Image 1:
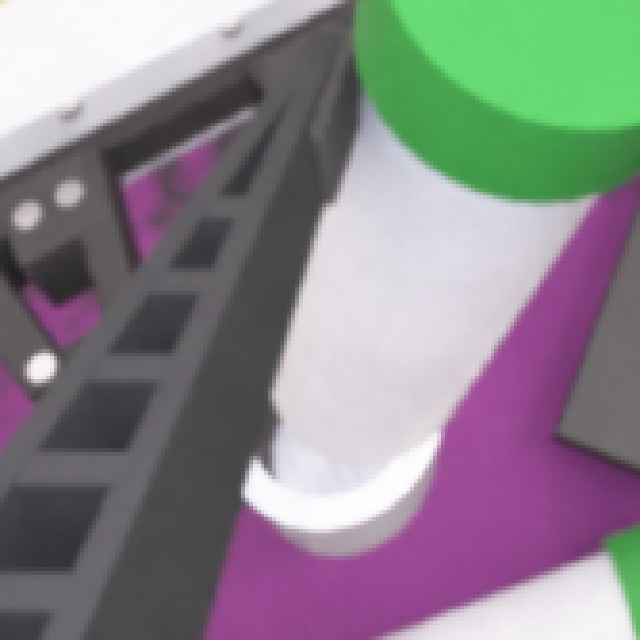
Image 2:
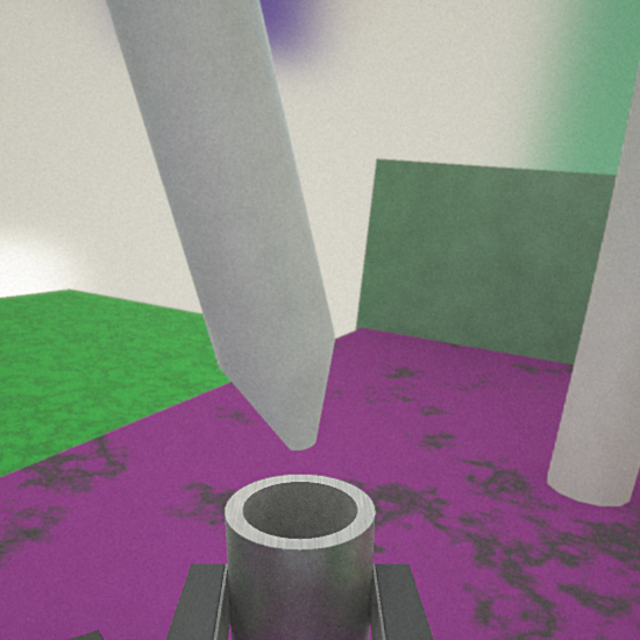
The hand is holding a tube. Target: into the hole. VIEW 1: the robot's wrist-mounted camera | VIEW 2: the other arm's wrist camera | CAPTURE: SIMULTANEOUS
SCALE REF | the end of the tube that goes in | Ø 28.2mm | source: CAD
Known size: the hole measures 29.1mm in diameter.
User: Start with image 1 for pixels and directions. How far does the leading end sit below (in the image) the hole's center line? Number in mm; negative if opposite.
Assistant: 4.5
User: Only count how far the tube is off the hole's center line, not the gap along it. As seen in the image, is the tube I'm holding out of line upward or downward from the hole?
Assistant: downward
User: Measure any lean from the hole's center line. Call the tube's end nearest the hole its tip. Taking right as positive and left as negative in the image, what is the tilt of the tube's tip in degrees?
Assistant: -10°
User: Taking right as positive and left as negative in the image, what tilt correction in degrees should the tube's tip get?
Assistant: 10°
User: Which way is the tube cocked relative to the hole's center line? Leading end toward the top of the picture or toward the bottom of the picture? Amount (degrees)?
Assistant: Down, 10°
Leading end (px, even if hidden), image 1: (341, 418)
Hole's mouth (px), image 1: (333, 403)
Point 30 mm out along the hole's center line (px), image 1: (325, 371)
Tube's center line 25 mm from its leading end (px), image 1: (368, 364)
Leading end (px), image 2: (302, 443)
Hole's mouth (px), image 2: (300, 507)
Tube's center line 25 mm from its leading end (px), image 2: (277, 350)
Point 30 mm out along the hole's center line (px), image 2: (299, 395)
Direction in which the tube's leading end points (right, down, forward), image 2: [0.23, 0.89, 0.39]
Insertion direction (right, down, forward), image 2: [0.00, 0.93, 0.36]
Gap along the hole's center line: 15.4 mm
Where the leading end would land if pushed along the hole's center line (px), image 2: (302, 498)
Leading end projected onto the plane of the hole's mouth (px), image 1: (345, 432)
